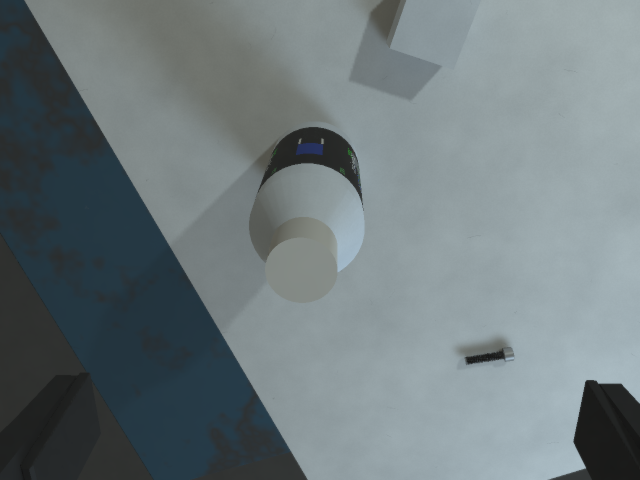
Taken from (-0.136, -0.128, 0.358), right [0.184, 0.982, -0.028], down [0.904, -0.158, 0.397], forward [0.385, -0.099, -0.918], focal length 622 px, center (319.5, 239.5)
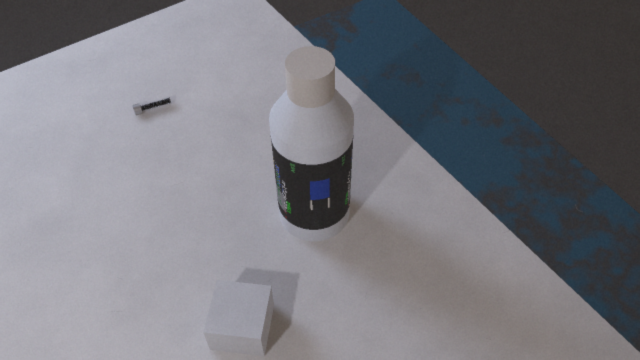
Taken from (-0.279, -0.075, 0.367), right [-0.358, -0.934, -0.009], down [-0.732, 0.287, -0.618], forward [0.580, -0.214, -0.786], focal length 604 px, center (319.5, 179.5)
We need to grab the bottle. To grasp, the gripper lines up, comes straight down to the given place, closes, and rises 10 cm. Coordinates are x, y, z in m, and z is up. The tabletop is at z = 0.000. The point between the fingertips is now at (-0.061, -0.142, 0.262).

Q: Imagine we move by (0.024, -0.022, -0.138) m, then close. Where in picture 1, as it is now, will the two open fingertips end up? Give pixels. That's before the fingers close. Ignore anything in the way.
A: (184, 245) and (406, 247)

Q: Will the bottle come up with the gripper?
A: Yes
